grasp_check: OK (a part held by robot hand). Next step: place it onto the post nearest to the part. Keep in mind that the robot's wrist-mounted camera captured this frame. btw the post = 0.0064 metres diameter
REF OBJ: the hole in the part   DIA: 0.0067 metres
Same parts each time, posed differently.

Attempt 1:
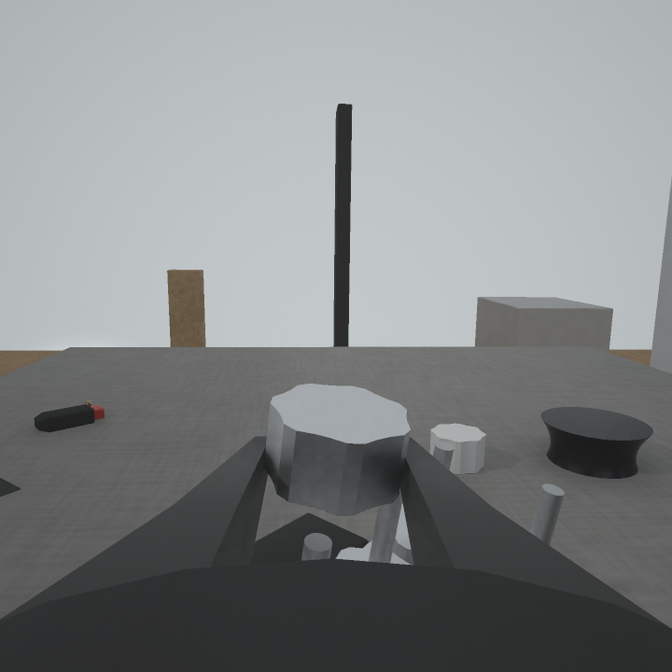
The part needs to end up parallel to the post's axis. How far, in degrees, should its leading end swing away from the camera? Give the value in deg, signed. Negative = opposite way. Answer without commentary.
-1
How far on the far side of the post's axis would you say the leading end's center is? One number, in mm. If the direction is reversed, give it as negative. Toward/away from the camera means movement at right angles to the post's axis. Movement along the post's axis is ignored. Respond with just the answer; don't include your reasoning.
4
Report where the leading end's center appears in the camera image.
(332, 475)

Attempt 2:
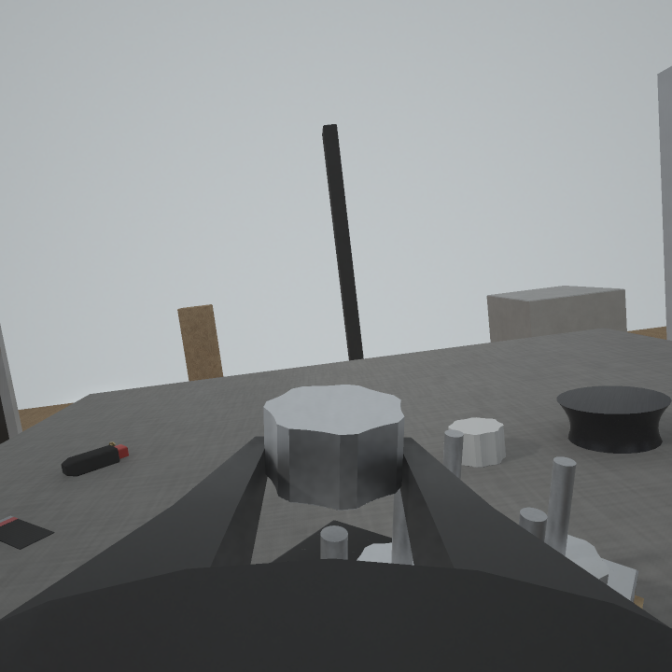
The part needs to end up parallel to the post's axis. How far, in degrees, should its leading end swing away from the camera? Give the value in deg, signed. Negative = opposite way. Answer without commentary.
0
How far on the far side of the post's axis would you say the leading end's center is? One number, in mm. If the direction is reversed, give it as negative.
0
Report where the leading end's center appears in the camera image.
(334, 473)

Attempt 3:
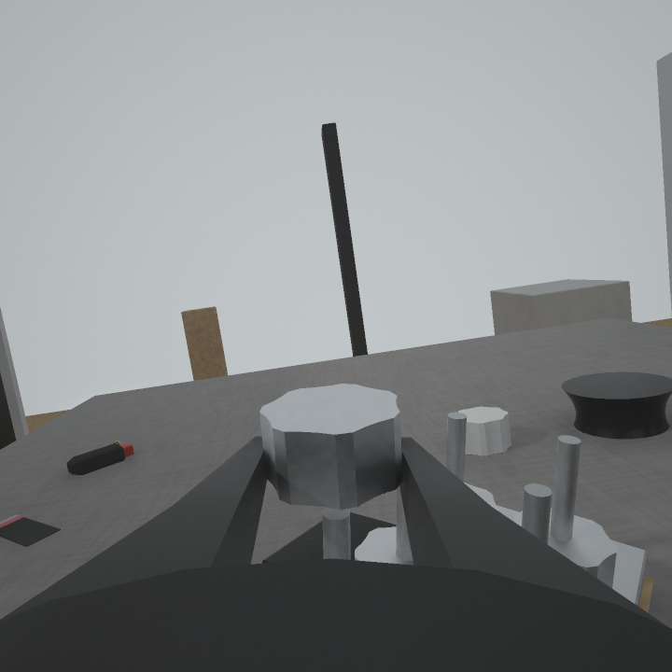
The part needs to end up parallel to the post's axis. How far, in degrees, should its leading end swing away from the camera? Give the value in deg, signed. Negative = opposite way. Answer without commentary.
0
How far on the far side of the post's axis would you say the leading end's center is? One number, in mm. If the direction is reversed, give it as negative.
0
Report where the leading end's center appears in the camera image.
(335, 473)

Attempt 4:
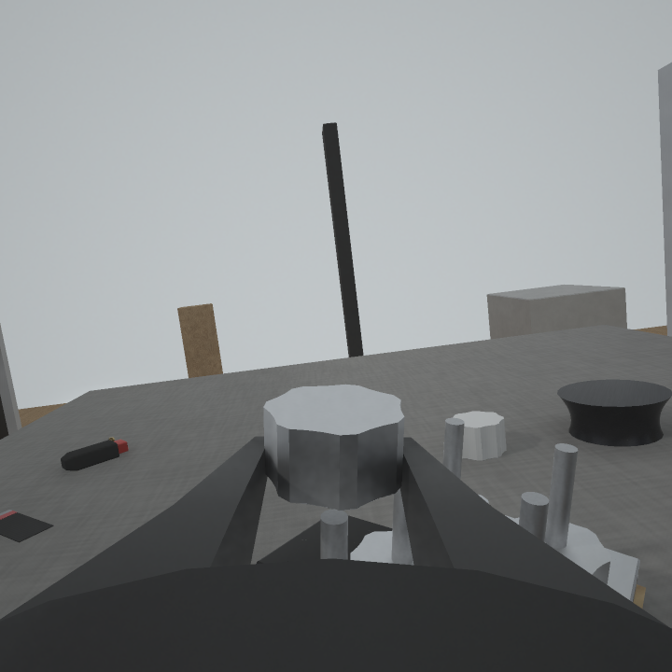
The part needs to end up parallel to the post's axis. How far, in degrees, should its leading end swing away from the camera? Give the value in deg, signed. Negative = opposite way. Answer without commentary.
0
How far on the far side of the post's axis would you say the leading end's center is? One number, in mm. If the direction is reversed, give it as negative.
0
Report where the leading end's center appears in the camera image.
(334, 473)

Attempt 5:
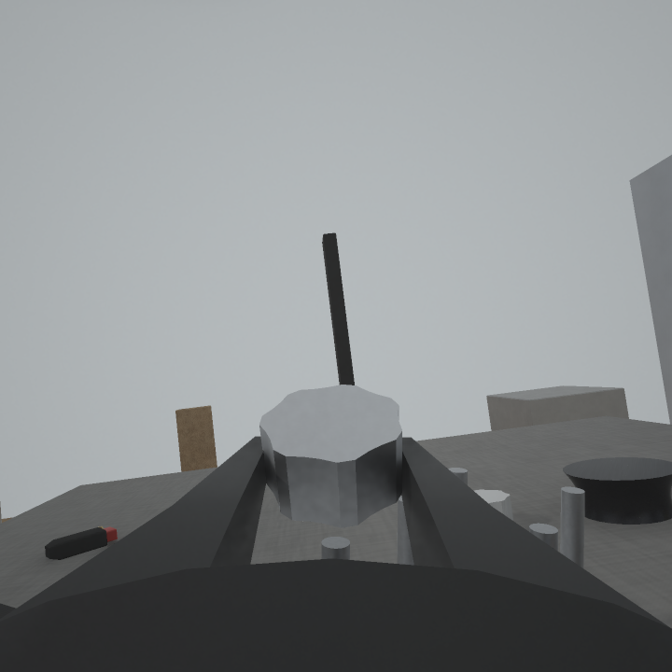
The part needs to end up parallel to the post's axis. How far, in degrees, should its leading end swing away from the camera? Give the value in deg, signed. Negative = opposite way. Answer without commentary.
-22
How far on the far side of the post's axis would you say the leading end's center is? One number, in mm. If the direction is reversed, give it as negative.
3
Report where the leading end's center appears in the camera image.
(335, 479)

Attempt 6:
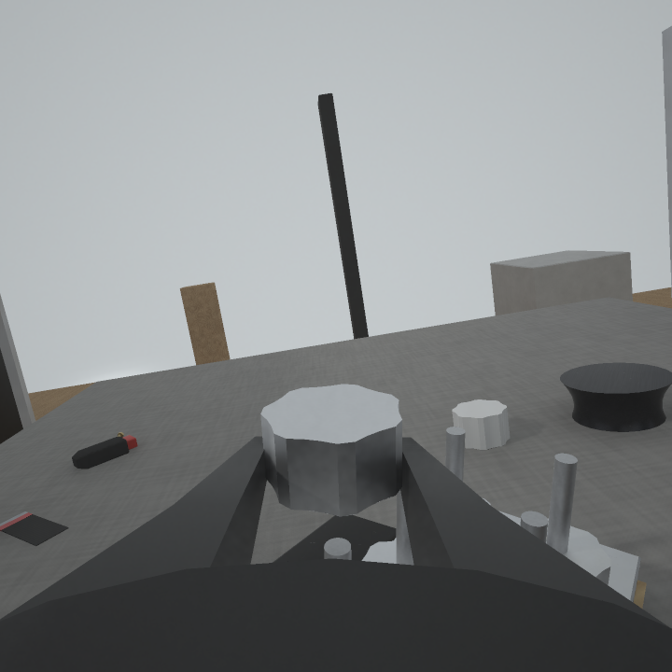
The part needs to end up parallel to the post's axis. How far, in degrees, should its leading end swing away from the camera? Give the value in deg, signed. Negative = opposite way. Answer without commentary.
0
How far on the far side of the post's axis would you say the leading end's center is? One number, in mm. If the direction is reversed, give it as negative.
0
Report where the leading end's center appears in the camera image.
(335, 475)
